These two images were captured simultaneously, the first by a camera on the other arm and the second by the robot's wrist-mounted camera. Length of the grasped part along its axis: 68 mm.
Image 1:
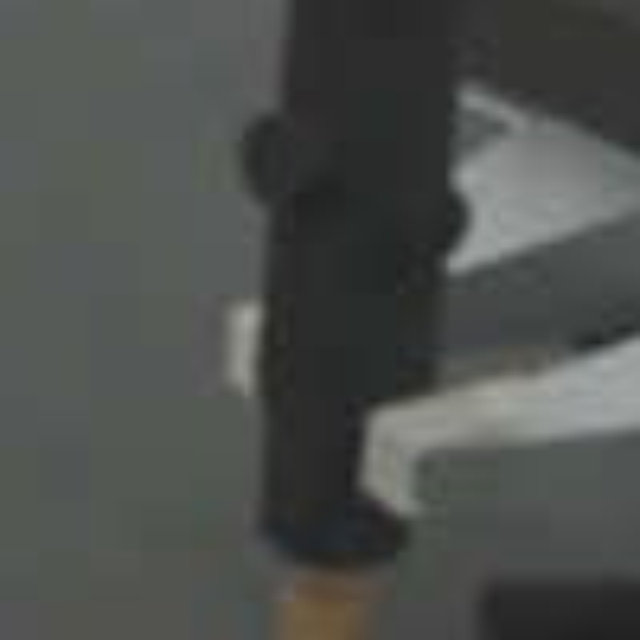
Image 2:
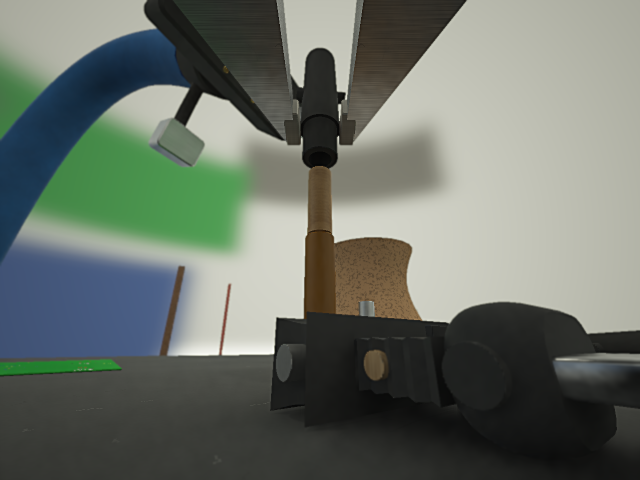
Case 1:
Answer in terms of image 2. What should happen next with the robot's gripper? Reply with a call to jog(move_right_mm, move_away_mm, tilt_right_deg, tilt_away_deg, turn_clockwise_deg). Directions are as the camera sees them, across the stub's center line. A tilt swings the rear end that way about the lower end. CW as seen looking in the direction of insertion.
jog(-0.1, 0.0, 0, 0, 0)
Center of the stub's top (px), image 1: (328, 585)
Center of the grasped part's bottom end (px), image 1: (333, 531)
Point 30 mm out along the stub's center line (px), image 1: (349, 344)
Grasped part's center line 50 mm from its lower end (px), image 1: (368, 102)
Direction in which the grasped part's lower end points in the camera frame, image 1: [-0.04, 0.93, 0.36]
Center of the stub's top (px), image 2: (319, 172)
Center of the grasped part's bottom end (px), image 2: (319, 159)
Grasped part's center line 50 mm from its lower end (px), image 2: (320, 85)
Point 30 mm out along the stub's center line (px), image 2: (319, 122)
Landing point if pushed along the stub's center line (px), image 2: (319, 172)
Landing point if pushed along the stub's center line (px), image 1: (328, 585)
